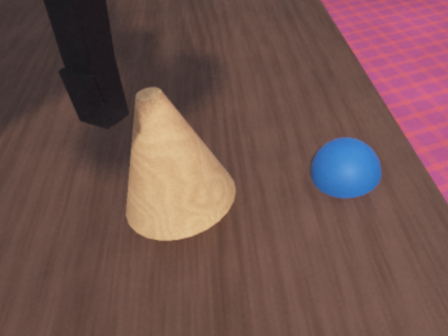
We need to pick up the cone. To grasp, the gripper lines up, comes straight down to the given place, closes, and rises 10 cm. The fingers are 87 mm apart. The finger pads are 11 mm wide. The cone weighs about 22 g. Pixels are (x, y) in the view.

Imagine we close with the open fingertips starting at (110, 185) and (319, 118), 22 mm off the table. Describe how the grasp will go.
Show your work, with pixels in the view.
Way in: clear.
The fingers overlap it by 31 mm from their tips.
Width at the pads: 29 mm
Once gripped, the pads press on it about 20° from head-on.
Weight: about 22 g
Center of mass: (172, 169), 5 mm horizontally from the middle of where it's gripped
The pads can hold that.
Answer: It's held firmly, and lifts cleanly.
